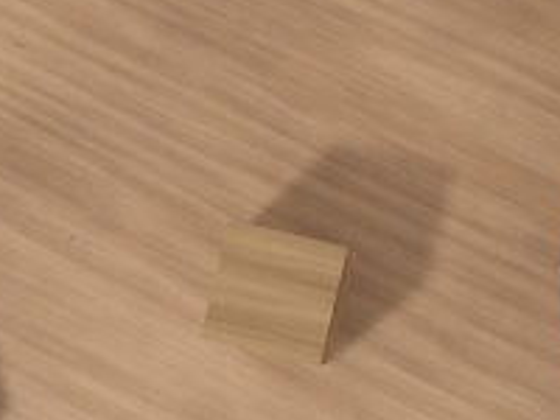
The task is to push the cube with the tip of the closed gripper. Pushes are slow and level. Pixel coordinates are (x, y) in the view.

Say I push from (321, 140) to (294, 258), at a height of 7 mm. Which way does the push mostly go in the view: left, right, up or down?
down

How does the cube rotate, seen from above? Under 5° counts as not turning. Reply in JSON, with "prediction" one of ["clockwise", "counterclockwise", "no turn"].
{"prediction": "no turn"}
